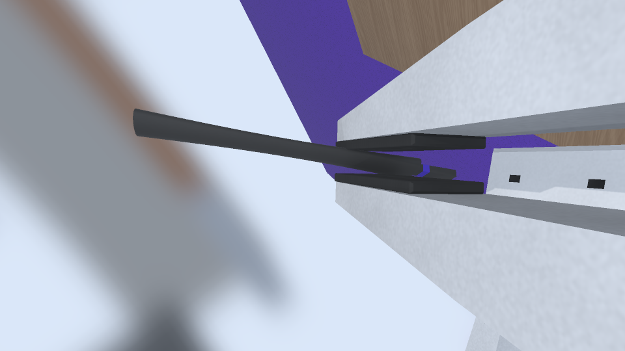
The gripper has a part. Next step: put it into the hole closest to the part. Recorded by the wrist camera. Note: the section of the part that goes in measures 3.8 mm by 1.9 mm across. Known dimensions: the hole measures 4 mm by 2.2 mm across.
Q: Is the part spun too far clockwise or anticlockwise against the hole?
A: anticlockwise

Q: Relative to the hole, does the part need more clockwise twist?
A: Yes.

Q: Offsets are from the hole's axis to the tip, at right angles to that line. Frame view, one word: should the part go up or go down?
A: up

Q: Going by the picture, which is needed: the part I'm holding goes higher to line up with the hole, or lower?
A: higher

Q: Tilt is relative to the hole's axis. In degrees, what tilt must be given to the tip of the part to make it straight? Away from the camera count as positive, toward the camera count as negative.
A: +3°

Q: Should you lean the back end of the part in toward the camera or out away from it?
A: toward

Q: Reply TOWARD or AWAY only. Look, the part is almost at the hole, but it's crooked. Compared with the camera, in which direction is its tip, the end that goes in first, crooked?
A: TOWARD

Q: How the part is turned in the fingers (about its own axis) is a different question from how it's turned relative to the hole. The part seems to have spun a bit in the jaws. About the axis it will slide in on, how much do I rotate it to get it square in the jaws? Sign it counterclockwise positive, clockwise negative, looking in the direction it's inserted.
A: -22°
